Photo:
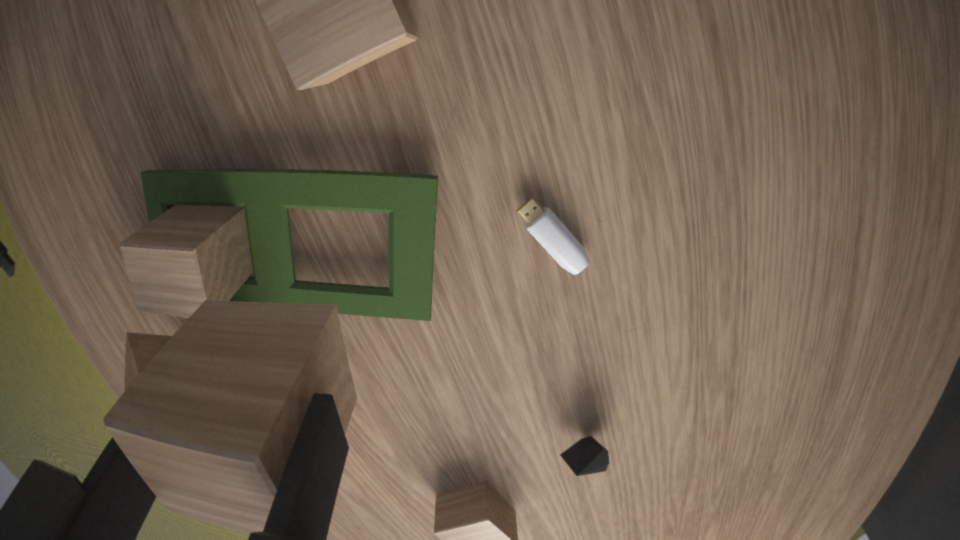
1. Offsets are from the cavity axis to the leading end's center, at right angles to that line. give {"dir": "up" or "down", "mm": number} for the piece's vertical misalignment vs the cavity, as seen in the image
{"dir": "up", "mm": 3.1}
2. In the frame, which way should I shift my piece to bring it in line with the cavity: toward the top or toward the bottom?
bottom
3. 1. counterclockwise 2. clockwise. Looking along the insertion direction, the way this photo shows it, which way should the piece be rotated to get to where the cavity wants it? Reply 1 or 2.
2
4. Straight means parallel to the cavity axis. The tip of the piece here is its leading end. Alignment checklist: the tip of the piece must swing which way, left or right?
left
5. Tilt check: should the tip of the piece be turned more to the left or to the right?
left
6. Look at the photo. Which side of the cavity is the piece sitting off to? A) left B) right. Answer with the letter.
B
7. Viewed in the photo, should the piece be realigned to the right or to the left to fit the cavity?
Left
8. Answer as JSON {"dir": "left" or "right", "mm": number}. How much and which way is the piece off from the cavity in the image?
{"dir": "right", "mm": 2.5}
